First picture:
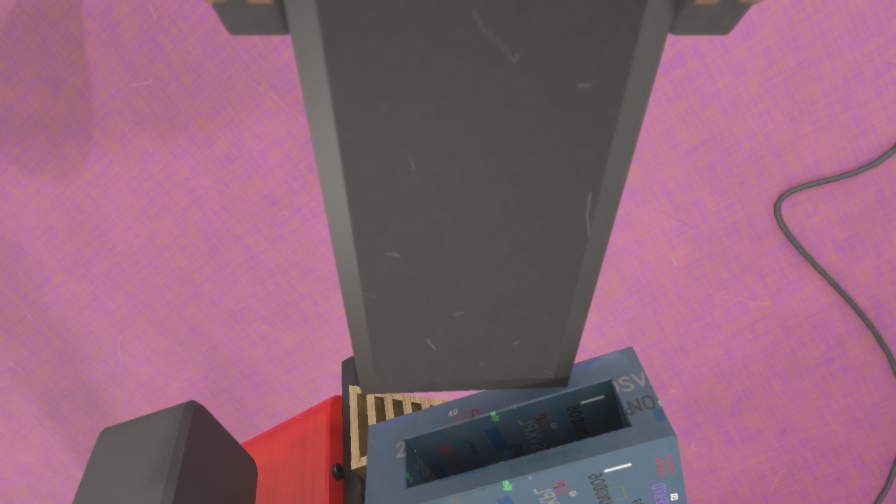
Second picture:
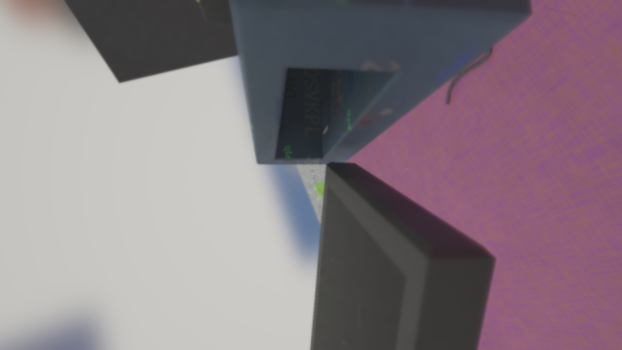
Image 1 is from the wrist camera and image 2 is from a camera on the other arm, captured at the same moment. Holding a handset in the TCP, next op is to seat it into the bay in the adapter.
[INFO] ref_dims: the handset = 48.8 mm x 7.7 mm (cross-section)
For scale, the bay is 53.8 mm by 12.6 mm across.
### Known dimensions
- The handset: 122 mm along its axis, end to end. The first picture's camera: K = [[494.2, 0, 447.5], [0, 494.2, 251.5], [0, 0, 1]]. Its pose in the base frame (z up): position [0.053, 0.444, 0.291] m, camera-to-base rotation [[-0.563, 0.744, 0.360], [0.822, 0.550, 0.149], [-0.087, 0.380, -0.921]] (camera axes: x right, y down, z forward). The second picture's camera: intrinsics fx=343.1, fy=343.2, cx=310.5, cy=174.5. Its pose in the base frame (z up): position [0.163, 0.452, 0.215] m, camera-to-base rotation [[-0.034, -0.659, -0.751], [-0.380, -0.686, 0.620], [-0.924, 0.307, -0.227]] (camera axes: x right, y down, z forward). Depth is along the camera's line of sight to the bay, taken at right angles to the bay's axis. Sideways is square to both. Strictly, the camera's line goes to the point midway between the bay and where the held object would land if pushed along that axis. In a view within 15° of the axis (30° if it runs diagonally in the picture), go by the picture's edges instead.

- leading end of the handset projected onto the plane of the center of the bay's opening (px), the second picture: x=375, y=124
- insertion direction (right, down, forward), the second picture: [-0.02, -0.99, 0.14]
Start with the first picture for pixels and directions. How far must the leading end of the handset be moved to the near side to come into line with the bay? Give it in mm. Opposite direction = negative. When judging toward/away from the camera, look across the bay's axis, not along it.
12
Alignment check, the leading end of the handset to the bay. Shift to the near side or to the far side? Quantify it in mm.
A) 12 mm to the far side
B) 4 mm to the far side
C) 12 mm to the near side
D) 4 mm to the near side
C
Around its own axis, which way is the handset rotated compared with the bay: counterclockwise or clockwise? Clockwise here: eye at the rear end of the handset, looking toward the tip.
clockwise
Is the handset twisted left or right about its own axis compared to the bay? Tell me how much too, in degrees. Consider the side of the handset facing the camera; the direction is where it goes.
3° left
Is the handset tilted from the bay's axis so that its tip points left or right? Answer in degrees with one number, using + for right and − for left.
-19
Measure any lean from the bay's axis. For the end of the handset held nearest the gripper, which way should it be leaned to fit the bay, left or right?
left
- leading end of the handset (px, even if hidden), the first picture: x=463, y=379
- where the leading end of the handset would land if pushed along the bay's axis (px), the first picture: x=478, y=403
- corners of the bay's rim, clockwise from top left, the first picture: x=404, y=438, x=610, y=378, x=629, y=425, x=405, y=487
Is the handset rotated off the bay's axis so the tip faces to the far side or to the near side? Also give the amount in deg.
10° to the far side
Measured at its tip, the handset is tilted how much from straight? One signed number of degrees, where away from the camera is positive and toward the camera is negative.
+10°
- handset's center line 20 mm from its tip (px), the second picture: x=365, y=294
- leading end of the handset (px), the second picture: x=378, y=188
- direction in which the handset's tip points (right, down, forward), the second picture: [0.08, -0.97, -0.21]
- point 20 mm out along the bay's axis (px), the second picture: x=315, y=241
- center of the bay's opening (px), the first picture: x=508, y=432
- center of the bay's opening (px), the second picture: x=312, y=133
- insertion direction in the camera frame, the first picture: [0.35, 0.72, 0.60]
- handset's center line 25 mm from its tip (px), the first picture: x=466, y=310
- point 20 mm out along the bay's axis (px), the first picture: x=482, y=386
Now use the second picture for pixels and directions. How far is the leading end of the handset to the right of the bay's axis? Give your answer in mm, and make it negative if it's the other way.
11
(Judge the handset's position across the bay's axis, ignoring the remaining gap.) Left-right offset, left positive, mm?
-11 mm
